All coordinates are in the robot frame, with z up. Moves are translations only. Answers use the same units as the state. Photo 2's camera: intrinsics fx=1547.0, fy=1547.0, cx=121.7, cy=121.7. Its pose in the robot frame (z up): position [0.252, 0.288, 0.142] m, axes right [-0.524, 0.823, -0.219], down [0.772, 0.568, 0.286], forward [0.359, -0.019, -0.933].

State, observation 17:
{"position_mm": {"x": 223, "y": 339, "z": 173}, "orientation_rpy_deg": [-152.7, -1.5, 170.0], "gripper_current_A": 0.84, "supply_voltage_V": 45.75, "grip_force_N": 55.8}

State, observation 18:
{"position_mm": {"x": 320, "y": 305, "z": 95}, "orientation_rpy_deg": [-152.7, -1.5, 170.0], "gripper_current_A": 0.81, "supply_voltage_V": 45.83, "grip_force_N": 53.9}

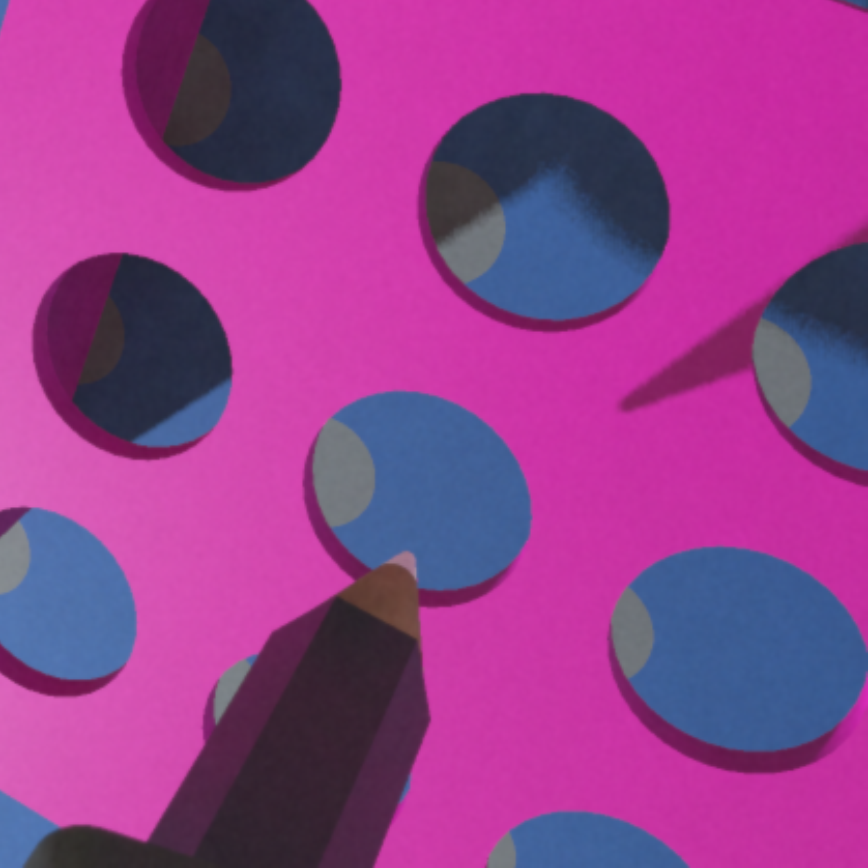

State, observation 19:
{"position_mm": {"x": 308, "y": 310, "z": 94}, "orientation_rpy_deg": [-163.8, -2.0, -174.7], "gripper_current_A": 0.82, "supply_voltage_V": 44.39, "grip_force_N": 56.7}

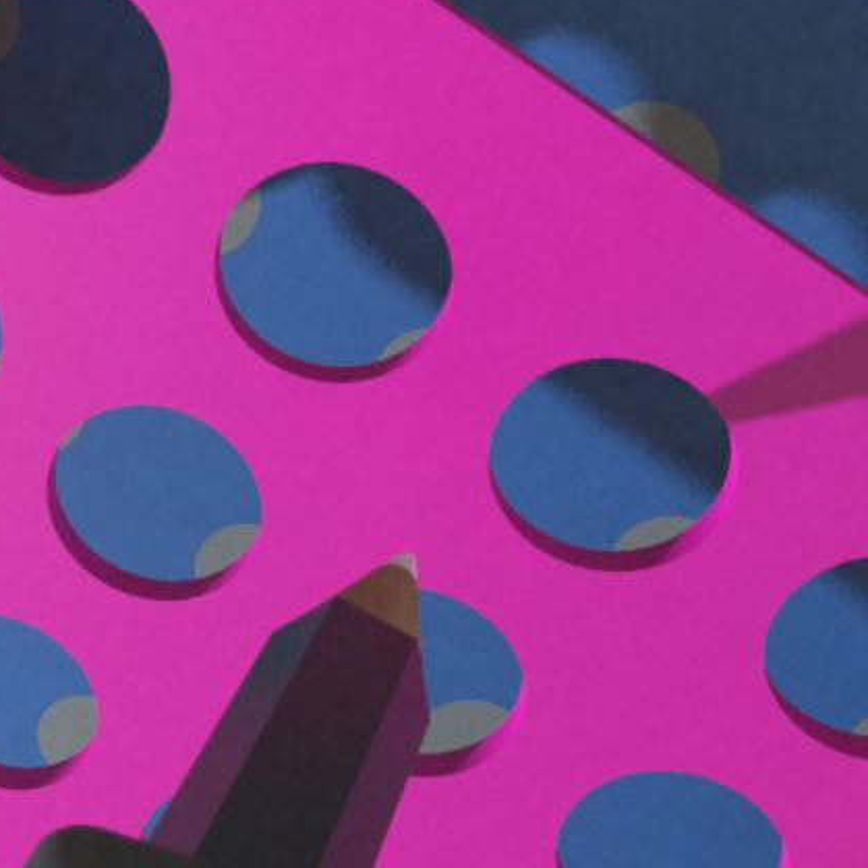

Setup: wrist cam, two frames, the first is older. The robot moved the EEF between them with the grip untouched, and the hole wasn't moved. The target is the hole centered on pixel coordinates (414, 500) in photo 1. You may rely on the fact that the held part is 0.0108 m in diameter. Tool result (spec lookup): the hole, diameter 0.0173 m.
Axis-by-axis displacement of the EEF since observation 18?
{"x": -12, "y": 5, "z": -1}
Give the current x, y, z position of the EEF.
{"x": 308, "y": 310, "z": 94}
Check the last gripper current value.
0.82 A
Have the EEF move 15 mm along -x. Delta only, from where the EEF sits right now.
{"x": -15, "y": 0, "z": 0}
